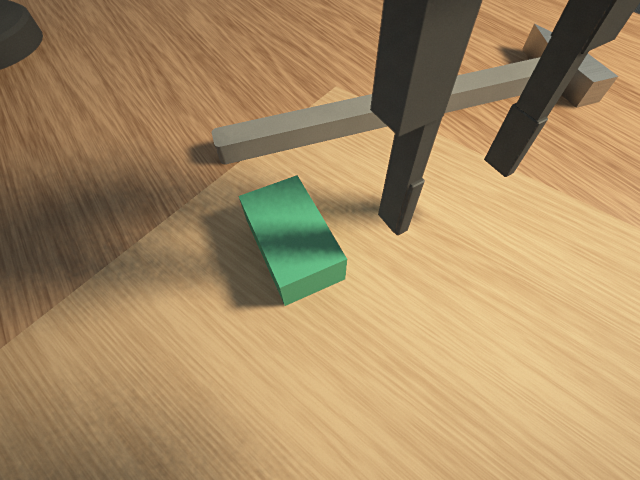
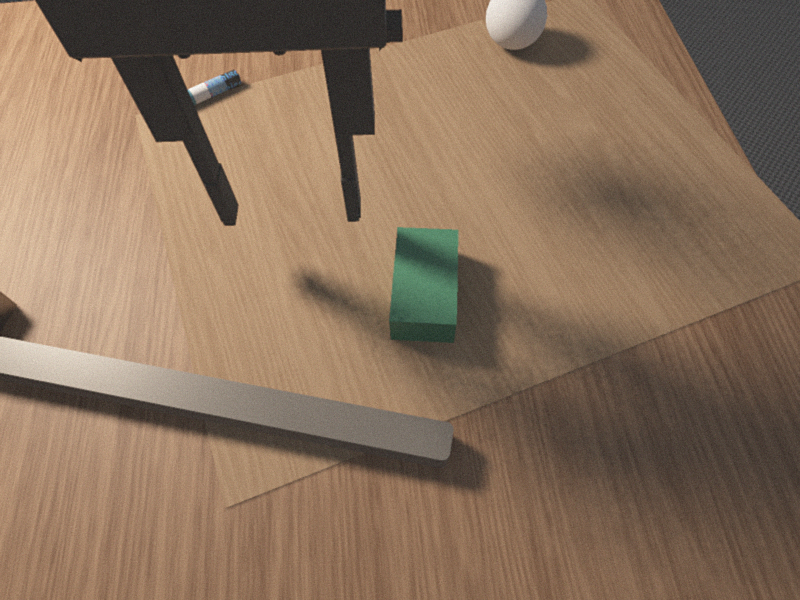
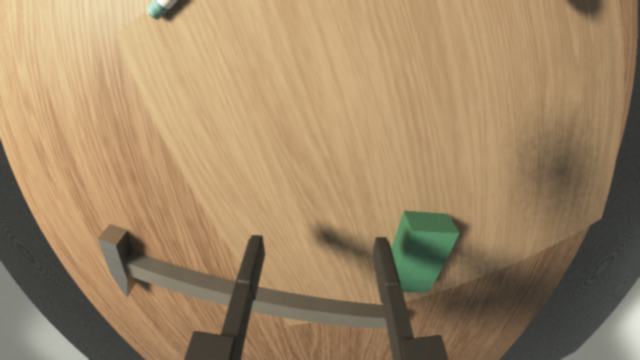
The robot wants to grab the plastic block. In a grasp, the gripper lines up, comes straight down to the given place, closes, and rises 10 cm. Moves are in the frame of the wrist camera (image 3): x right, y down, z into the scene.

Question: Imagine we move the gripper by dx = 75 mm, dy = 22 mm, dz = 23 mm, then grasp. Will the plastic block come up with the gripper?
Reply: No

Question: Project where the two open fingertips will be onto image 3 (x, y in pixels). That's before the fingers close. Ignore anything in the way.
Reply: [389, 269] and [468, 263]

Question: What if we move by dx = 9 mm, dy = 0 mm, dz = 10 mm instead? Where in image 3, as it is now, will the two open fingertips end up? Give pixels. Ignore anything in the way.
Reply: [282, 241] and [384, 242]

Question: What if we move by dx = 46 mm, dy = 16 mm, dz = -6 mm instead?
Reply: [349, 278] and [451, 272]
